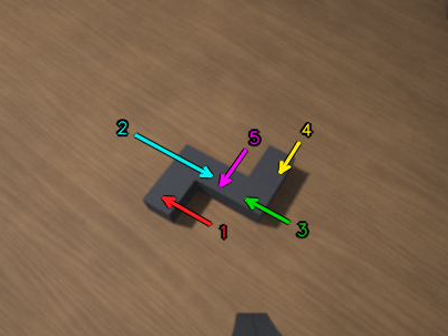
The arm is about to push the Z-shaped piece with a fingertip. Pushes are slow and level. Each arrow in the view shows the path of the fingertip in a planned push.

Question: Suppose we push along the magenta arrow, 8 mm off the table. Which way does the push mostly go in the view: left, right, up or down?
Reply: down

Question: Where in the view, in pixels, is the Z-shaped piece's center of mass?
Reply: [222, 183]

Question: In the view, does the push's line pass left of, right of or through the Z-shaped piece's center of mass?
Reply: Through it

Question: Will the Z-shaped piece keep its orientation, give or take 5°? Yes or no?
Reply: Yes
